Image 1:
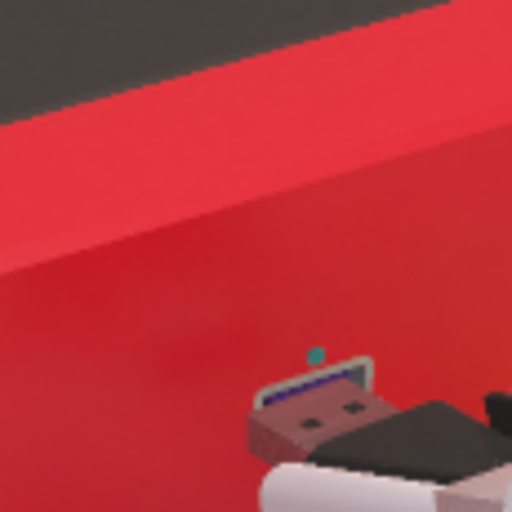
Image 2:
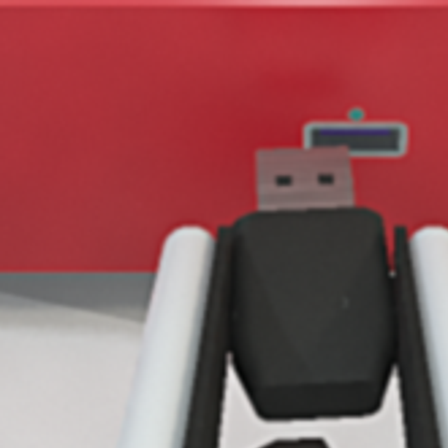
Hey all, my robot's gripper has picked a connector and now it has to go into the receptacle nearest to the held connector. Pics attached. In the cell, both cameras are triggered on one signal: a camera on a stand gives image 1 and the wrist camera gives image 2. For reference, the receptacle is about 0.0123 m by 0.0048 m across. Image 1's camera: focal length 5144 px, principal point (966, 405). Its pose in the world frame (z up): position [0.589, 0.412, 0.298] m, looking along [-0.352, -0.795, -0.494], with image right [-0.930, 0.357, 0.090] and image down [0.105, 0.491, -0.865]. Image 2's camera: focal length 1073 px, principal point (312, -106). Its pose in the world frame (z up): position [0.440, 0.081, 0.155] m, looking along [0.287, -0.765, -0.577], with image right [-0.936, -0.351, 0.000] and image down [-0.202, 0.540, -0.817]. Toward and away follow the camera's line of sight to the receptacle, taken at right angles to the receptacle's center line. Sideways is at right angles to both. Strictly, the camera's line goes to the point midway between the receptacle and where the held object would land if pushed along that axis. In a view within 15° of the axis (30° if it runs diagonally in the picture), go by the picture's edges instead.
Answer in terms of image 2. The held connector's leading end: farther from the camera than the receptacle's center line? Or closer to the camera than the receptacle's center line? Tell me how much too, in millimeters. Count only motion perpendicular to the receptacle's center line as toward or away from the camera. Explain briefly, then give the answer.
Image 2: tip at (302, 158), receptacle at (355, 139)
Image 1: tip at (295, 414), receptacle at (313, 401)
Let g be the gap along the axis, d the offset away from image 2's camera, and s the offset to the right in image 2
s ≈ -7.1 mm
In image 2 it looks 2.2 mm out along the axis: 0.75 g + 0.67 d + 0.02 s = 2.2
In image 1 it looks 2.0 mm across the axis (down is positive): 0.7 d - 0.72 s = 2.0
Solving: g = 7.1 mm, d = -4.4 mm
Answer: Closer, 4.4 mm
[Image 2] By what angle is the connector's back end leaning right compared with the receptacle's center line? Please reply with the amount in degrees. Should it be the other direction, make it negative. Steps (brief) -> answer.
Tip at (302, 158)
30 mm back along its center line: (316, 367)
If it were straight, that would be at (300, 373)
The difference has a component of 16.1 px right
At about 9.26 px/mm, that's 16.1 / 9.26 = 1.7 mm
Its back end leans asin(1.7 / 30) = 3° that way, so its tip points left
Answer: 3
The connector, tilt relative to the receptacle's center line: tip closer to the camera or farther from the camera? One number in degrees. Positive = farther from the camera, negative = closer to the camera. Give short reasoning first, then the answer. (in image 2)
If it were straight, the connector would be seen about 49° from end-on
It's seen about 47° from end-on
Its back end leans 49 - 47 = 2° closer to the camera, so its tip points farther from the camera
Answer: 2
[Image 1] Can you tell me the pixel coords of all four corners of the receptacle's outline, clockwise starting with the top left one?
(262, 396), (364, 363), (363, 405), (261, 439)
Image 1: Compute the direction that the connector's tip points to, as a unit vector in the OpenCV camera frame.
[-0.70, -0.38, 0.60]
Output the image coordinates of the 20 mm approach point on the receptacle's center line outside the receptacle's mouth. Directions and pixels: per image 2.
(360, 262)
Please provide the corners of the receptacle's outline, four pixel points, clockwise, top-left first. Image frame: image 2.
(310, 127), (400, 127), (398, 151), (310, 151)
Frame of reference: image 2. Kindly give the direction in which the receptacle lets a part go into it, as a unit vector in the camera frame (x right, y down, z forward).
[0.00, -0.58, 0.82]
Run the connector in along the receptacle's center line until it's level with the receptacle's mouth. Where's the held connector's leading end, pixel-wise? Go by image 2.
(303, 118)
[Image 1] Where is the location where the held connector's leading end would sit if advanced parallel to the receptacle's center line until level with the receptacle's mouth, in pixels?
(253, 383)
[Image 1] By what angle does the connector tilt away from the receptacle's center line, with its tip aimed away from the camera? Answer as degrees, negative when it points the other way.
-1
